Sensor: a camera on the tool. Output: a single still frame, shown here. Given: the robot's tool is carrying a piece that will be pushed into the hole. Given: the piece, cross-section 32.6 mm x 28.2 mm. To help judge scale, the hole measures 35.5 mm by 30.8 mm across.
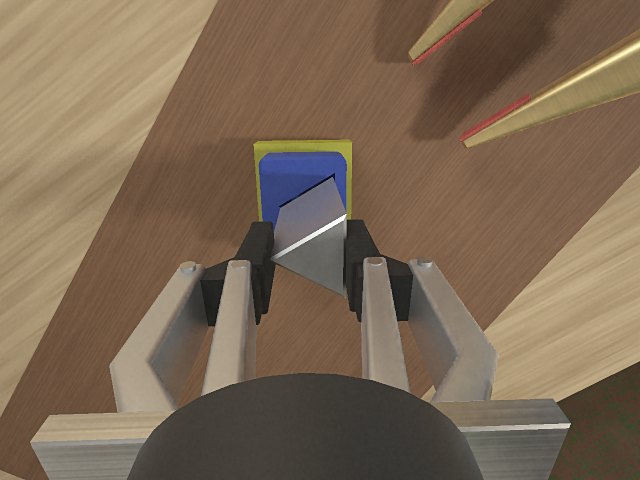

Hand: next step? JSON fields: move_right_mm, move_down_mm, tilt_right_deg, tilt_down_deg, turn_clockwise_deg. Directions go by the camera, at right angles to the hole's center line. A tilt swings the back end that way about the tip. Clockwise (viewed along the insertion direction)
{"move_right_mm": 0.4, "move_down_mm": -0.1, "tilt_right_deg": -1, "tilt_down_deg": 0, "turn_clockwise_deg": 0}
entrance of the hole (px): [316, 205]
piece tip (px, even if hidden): [315, 206]
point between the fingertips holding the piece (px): [308, 242]
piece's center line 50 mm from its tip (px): [318, 237]
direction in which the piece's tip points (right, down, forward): [-0.04, -0.33, 0.94]
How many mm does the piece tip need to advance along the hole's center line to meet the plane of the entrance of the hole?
Unclear when looking along the axis: roughly 0 to 12 mm. A side view would help.
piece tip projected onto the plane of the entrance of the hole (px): [315, 205]
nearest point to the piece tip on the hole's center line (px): [316, 206]
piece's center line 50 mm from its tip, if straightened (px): [316, 237]
